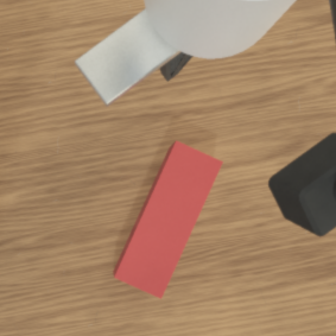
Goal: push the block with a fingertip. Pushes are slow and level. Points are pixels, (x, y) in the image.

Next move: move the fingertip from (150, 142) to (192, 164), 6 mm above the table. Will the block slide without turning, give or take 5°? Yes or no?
No
